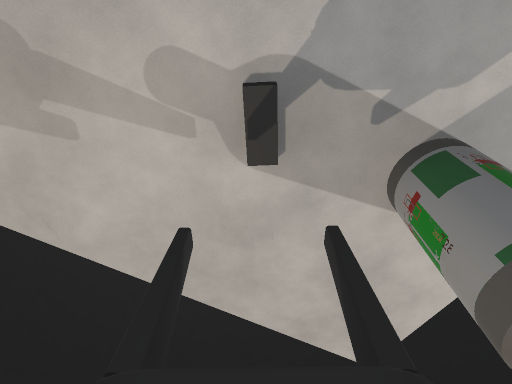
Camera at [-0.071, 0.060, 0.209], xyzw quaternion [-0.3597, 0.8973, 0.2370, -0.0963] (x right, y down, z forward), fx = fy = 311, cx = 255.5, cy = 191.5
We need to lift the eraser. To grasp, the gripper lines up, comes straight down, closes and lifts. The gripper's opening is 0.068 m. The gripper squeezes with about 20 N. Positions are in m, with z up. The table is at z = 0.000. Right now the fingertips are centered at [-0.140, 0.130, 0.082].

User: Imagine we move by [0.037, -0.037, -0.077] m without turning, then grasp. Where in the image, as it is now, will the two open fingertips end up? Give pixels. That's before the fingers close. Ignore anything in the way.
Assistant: [203, 97] and [309, 96]

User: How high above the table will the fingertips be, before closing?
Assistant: 0.005 m

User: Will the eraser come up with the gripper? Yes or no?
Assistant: Yes

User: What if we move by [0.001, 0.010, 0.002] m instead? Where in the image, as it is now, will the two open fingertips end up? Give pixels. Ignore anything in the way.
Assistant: [177, 248] and [309, 246]

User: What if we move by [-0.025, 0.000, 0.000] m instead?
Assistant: [228, 262] and [354, 260]

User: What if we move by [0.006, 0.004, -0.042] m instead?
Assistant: [192, 194] and [301, 192]

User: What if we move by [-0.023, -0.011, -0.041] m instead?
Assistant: [242, 206] and [348, 204]

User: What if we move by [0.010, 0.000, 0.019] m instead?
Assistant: [166, 250] and [318, 248]

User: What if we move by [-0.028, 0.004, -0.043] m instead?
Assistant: [232, 223] and [333, 221]
